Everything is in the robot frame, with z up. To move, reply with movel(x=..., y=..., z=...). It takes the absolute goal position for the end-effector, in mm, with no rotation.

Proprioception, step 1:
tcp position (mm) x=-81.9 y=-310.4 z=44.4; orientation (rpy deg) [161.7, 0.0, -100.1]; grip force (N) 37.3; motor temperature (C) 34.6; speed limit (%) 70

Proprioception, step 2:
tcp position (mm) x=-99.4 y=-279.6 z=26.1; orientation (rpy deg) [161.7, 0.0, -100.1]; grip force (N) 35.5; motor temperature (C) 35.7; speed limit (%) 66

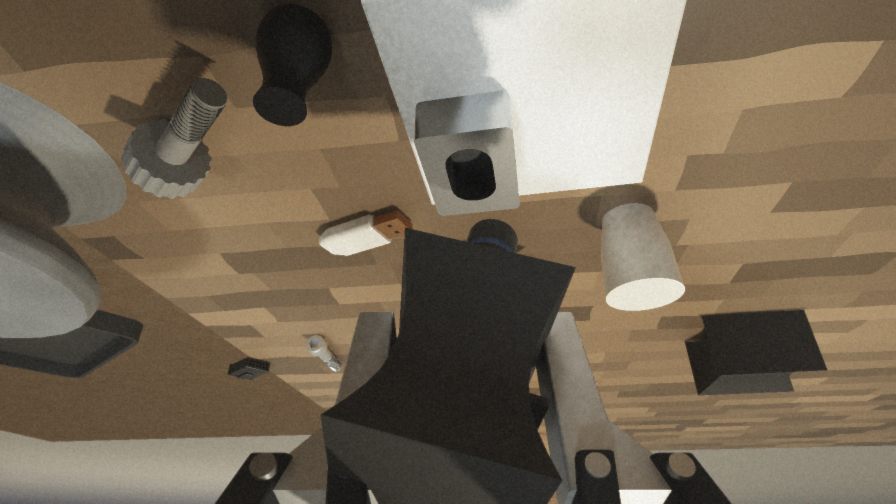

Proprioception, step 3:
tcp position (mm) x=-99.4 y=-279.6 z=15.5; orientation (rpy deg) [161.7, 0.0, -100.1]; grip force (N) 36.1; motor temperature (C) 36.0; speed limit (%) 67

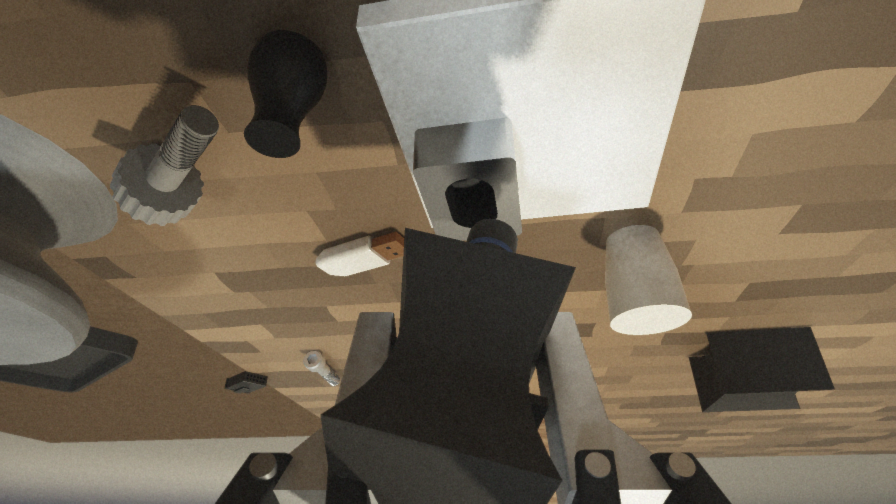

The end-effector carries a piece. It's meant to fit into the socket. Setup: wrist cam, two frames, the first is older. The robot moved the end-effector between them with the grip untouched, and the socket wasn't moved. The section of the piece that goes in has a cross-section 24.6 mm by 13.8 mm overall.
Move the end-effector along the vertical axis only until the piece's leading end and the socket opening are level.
movel(x=-99.4, y=-279.6, z=2.3)
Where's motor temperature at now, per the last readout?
36.0 C
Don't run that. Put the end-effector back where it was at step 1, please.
movel(x=-81.9, y=-310.4, z=44.4)
